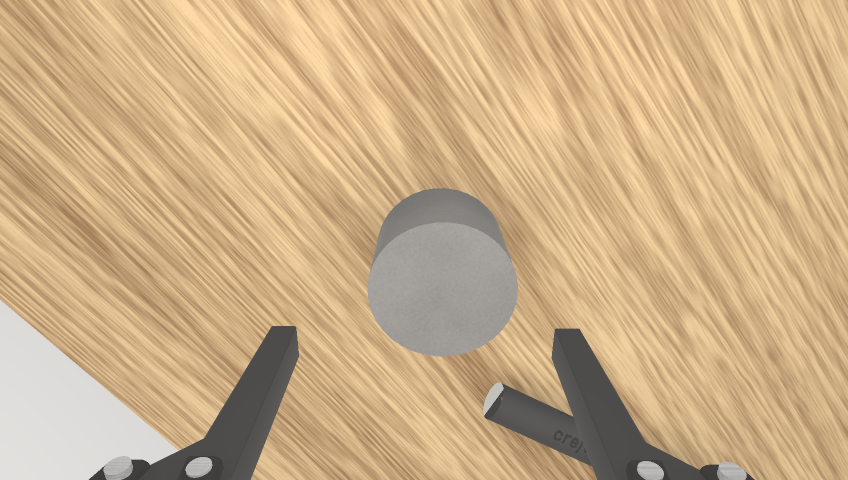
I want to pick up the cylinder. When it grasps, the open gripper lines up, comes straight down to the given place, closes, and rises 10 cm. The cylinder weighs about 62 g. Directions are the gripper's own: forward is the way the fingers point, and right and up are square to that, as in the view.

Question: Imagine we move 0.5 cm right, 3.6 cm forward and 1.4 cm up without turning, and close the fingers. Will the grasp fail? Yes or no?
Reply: No

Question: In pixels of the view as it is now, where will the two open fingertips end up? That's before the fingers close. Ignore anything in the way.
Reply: [334, 248] and [549, 249]

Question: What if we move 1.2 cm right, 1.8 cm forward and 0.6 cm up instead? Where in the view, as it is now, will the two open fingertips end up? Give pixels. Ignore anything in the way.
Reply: [346, 292] and [579, 294]

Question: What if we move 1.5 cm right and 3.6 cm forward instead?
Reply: [365, 285] and [574, 287]
